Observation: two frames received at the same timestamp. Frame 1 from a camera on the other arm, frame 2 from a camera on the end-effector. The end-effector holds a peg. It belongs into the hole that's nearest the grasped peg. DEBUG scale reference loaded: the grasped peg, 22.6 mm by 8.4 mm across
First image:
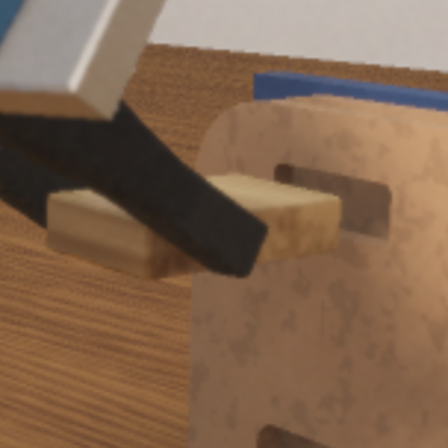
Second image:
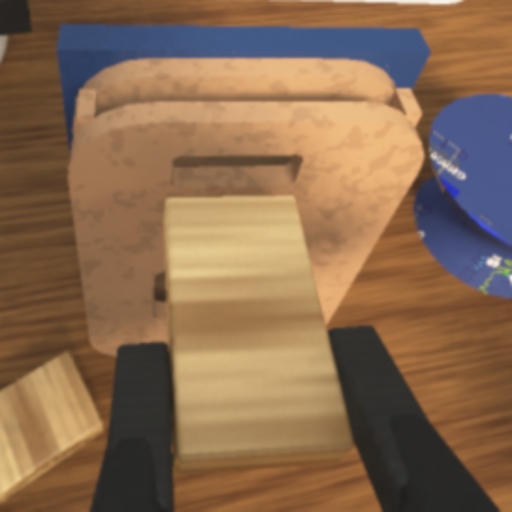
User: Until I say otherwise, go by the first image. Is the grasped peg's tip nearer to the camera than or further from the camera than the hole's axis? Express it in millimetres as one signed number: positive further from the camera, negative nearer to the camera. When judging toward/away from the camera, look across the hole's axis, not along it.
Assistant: 2.4
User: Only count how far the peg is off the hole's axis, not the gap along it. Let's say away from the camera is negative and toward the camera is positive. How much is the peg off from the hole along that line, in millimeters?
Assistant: -2.4 mm
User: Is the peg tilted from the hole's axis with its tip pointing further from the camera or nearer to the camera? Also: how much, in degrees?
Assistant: further, 1°
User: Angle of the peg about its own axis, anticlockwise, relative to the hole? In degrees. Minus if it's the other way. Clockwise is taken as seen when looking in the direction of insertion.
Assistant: -1
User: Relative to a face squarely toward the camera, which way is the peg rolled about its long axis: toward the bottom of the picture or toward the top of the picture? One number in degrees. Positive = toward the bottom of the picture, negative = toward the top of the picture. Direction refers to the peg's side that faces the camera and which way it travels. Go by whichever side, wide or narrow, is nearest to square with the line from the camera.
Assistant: 16
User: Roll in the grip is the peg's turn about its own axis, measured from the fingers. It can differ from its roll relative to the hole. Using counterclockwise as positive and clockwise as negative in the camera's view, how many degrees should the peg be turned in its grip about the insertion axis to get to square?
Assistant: +5°
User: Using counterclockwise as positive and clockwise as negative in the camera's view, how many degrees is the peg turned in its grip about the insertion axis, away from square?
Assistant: -5°
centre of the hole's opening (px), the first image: (329, 203)
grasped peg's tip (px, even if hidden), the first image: (285, 211)
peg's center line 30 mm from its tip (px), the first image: (136, 230)
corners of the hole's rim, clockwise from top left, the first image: (274, 161), (392, 184), (389, 249), (272, 221)
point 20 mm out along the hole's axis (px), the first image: (236, 219)
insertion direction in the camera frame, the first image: [0.79, -0.09, 0.60]
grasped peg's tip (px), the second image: (227, 207)
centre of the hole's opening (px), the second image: (236, 171)
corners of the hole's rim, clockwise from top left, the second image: (172, 156), (304, 154), (294, 185), (170, 187)
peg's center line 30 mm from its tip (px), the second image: (254, 396)
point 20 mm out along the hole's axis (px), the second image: (252, 275)
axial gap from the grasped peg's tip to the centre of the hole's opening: 7.2 mm
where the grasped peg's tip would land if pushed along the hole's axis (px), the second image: (223, 173)
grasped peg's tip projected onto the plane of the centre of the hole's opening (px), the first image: (318, 205)
